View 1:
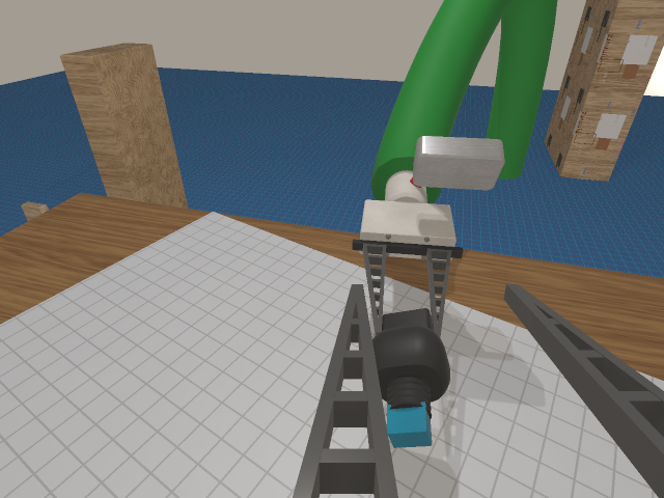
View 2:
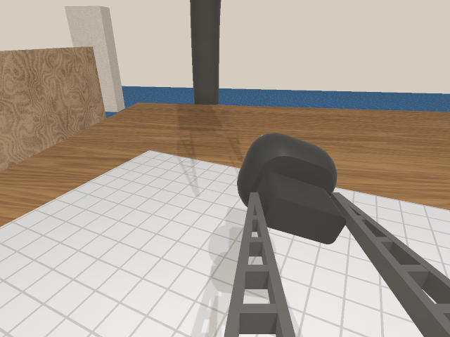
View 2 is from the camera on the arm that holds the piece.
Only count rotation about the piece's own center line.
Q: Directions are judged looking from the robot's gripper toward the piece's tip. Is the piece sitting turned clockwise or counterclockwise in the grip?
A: Clockwise
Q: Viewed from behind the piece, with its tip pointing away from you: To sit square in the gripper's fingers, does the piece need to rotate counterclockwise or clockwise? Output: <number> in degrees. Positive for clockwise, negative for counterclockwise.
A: -19
